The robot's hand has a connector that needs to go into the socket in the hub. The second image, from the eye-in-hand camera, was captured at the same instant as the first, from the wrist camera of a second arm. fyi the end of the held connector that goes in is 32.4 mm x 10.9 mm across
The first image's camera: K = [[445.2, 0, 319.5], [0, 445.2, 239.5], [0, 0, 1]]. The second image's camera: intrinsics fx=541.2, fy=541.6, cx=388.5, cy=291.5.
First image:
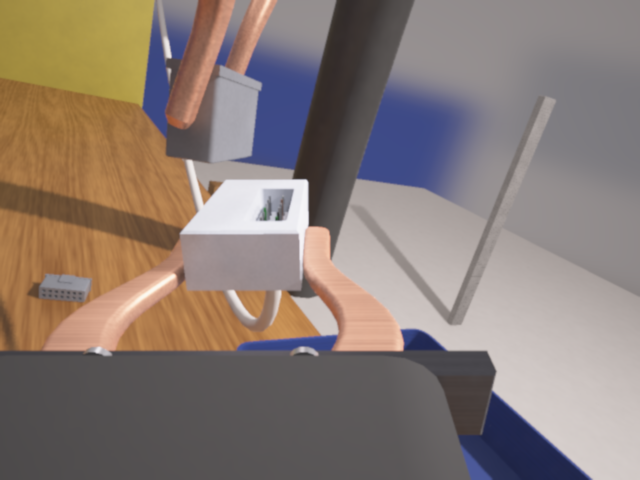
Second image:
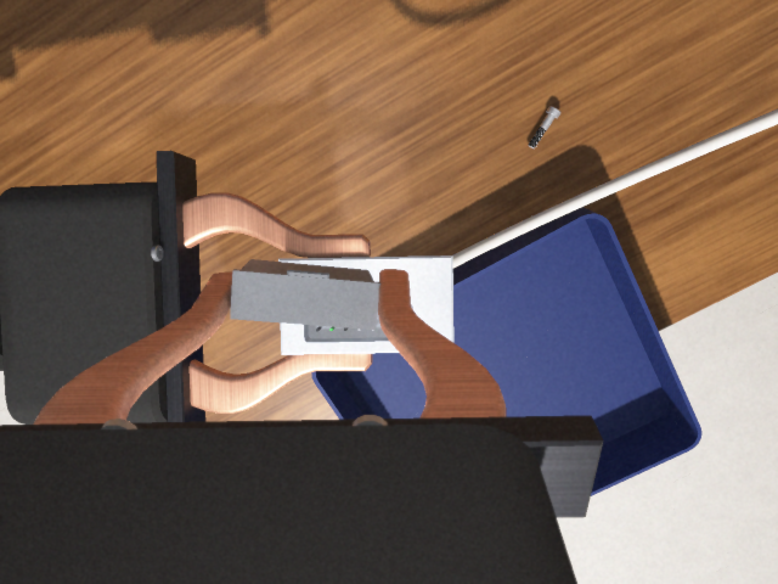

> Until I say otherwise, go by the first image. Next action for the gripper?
Swing the connector's back end 10 deg left and 5 deg to the near side, pivoting on its leading end. Twist it 7 deg counterclockwise, as seen from its back end. Move the connector 14.5 mm right and 9.7 mm to the far side. Then push it straight in.
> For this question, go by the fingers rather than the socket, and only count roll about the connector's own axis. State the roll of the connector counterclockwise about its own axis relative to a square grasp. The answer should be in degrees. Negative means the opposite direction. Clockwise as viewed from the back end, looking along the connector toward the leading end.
-7
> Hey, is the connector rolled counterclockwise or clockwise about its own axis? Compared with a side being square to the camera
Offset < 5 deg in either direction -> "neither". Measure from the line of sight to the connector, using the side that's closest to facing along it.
clockwise
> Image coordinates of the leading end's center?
(213, 156)
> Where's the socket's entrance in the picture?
(271, 202)
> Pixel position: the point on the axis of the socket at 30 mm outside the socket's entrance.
(266, 93)
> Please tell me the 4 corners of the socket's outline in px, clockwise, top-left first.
(259, 188), (294, 188), (286, 221), (242, 221)
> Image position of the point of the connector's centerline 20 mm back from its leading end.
(221, 72)
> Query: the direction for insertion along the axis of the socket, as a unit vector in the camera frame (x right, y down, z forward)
[0.01, 0.93, 0.36]
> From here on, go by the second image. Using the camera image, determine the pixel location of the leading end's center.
(308, 284)
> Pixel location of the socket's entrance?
(358, 323)
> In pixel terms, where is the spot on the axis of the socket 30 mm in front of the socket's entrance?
(350, 337)
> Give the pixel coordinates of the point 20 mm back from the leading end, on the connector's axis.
(306, 301)
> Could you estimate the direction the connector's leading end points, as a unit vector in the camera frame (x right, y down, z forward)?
[-0.11, -0.21, 0.97]
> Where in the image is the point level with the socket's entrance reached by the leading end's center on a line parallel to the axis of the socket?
(316, 282)
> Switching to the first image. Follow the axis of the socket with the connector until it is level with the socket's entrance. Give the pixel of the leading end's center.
(219, 216)
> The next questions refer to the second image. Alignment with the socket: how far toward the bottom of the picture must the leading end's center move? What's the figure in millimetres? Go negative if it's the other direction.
12.3
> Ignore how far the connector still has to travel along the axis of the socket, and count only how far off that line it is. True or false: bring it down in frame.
True
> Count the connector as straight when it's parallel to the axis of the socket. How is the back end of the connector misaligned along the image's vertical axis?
Tilted down
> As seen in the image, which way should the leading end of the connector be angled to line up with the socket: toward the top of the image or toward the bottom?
bottom
